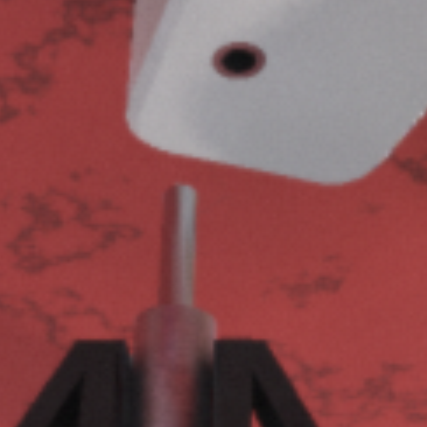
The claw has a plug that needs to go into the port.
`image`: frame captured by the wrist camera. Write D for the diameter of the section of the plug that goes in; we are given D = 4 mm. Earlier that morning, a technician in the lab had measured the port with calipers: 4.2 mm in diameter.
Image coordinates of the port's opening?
(239, 60)
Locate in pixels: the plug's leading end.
(180, 191)
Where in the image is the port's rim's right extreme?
(256, 61)
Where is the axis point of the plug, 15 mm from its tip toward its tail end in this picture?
(175, 299)
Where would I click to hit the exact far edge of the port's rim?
(238, 73)
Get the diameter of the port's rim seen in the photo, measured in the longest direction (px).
36
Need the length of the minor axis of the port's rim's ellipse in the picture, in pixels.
24
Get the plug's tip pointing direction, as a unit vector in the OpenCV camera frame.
[0.00, -0.93, 0.36]
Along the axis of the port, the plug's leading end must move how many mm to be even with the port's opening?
11.8 mm
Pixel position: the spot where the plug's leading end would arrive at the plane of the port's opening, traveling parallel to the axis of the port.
(182, 117)
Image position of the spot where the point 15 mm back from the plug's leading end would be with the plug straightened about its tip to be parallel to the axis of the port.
(179, 301)
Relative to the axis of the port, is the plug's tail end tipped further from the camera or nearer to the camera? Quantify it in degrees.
1 deg nearer
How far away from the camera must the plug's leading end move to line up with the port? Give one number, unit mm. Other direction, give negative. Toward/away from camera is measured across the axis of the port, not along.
-10.3
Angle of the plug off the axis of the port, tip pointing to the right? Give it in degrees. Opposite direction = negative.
1
